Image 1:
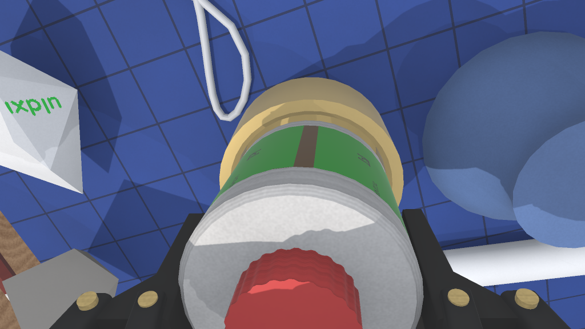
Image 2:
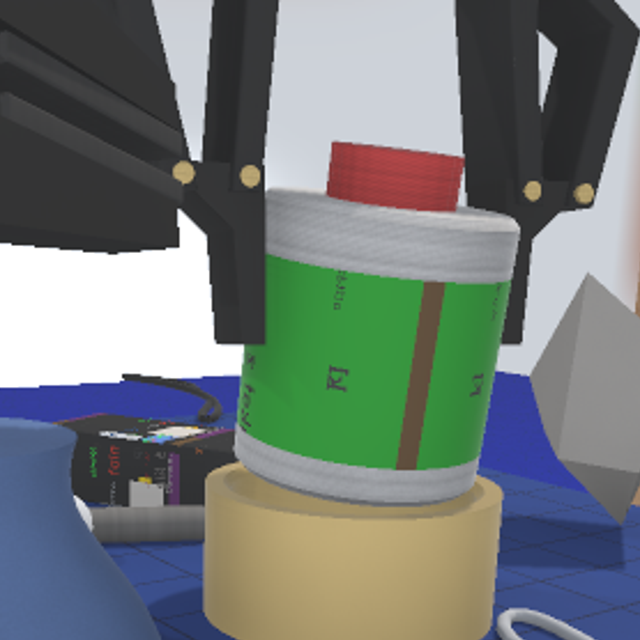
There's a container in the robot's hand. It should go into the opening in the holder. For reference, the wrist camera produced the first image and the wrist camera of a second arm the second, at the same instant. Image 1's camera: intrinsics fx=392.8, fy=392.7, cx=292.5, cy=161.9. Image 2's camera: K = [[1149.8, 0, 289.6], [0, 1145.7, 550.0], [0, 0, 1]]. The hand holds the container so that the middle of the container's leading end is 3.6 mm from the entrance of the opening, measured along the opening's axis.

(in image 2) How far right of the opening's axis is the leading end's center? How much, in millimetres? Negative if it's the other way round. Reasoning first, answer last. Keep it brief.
Leading end at (353, 469), opening at (353, 483)
Gap along the axis ≈ 3.6 mm
Pushed straight in, it lands at (352, 482)
Its miss has a component of 0.6 px left
Scale that way ≈ 3.91 px/mm
Offset = 0.6 / 3.91 = 0.2 mm
So: -0.2

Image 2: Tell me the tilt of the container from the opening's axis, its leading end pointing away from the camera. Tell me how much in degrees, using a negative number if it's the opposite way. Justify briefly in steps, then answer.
If it were straight, the container would be seen about 78° from end-on
It's seen about 74° from end-on
Its tail end leans 78 - 74 = 4° toward the camera, so its leading end points away from the camera
So: 4

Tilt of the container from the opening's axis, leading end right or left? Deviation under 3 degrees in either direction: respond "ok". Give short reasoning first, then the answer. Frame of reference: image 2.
Leading end at (353, 469)
50 mm back along its center line: (381, 271)
If it were straight, that would be at (363, 268)
The difference has a component of 17.5 px right
At about 4.15 px/mm, that's 17.5 / 4.15 = 4.2 mm
Its tail end leans asin(4.2 / 50) = 5° that way, so its leading end points left
So: left

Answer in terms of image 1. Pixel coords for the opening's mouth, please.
(310, 188)

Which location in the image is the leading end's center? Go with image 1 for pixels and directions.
(310, 193)

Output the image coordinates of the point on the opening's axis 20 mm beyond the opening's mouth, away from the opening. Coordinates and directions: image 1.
(310, 215)

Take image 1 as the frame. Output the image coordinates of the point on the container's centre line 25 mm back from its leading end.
(306, 223)

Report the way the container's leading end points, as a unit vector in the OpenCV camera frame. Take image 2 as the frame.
[-0.11, 0.93, 0.36]

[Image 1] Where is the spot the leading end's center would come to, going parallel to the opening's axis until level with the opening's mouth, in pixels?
(310, 189)

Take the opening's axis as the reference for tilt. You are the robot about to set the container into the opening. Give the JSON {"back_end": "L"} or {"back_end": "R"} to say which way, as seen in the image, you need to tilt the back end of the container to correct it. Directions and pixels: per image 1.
{"back_end": "R"}
